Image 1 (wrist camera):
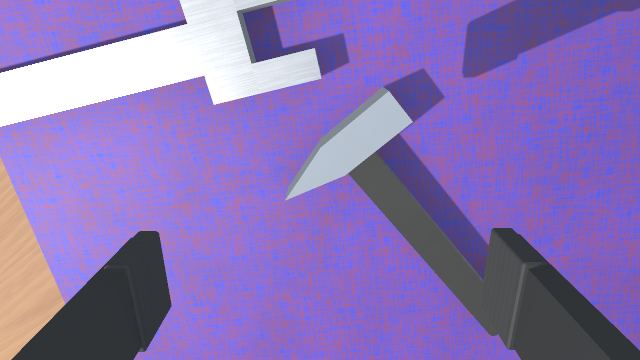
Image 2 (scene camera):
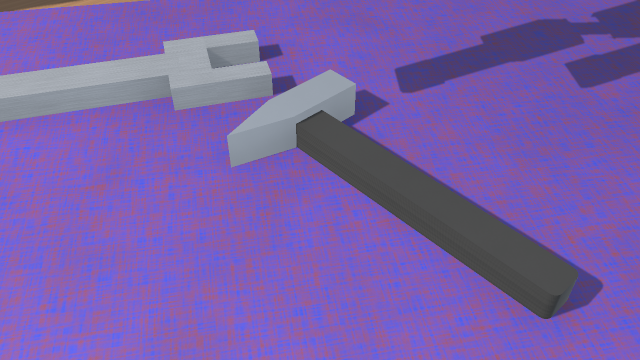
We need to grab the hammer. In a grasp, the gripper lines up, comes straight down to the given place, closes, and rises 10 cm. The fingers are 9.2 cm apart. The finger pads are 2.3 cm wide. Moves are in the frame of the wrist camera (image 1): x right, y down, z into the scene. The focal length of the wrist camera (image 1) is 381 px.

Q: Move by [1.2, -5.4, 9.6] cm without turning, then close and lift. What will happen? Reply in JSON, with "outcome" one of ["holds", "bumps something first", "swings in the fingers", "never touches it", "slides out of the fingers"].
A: {"outcome": "holds"}

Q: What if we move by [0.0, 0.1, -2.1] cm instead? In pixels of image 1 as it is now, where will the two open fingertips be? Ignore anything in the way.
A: [130, 293] and [523, 291]
